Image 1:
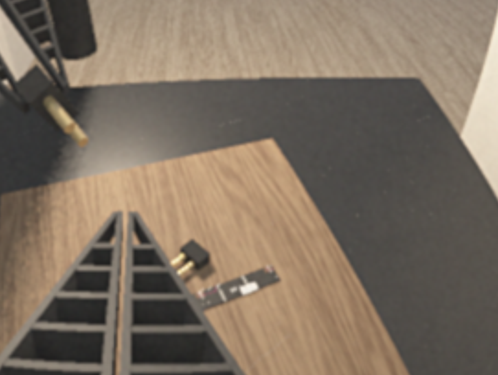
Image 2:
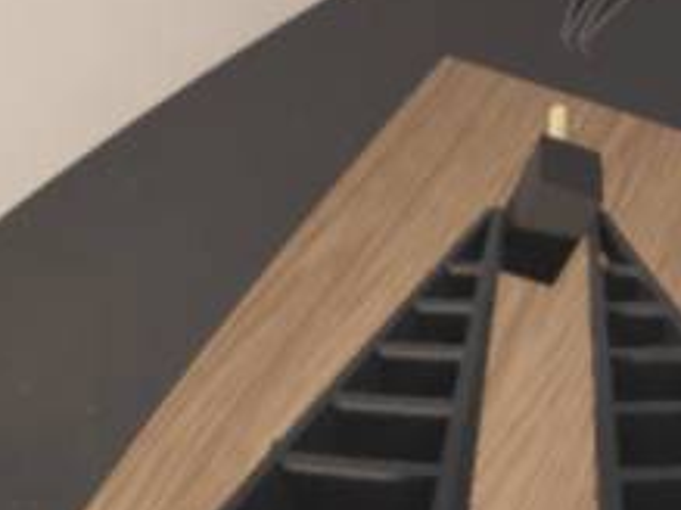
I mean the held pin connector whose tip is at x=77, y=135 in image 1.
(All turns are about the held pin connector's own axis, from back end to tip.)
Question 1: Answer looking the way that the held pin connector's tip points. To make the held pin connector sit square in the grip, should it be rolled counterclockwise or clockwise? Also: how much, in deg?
23° counterclockwise

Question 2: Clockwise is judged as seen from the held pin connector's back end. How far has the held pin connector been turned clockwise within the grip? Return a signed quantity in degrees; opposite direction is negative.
+23

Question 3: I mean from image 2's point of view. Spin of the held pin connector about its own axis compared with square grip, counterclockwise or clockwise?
clockwise

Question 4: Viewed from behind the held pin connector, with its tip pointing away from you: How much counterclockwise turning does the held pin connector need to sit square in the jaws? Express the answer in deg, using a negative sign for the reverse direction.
+23

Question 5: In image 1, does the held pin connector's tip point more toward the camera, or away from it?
toward
